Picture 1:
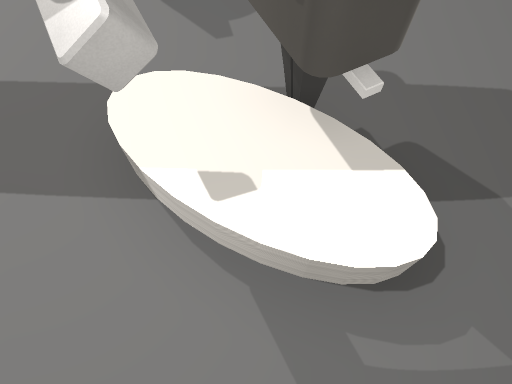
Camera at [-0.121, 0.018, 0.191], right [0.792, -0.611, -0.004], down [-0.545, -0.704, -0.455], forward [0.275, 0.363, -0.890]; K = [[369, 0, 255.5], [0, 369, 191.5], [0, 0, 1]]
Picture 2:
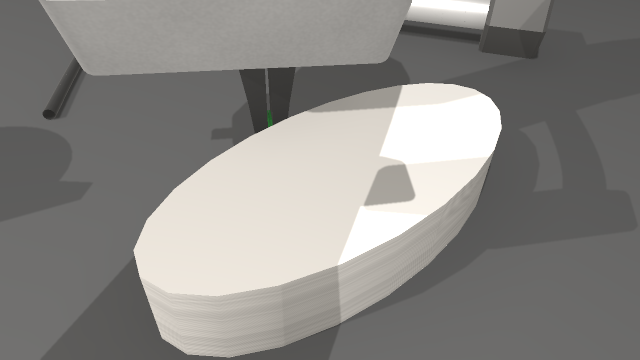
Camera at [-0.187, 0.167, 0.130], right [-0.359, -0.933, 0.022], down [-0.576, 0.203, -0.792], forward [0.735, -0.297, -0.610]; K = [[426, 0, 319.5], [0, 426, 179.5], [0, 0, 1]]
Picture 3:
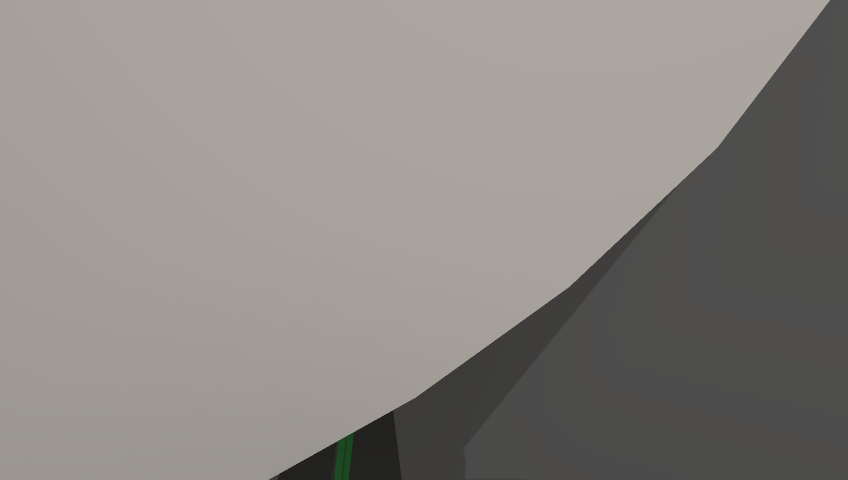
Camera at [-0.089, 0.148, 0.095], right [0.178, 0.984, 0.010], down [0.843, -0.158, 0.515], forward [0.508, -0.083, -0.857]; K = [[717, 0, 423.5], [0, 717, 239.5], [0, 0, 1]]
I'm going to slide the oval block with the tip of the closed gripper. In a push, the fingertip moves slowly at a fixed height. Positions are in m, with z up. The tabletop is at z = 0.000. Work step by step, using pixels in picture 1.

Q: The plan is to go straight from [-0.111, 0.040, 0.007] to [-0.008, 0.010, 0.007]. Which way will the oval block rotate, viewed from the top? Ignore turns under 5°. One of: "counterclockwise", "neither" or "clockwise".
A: Center of mass: [257, 170]
Path: [246, 324] to [438, 244]
Looking along the push, its line passes 0.071 m right of the center of mass.
Pushing on the right turns it counterclockwise.
Answer: counterclockwise
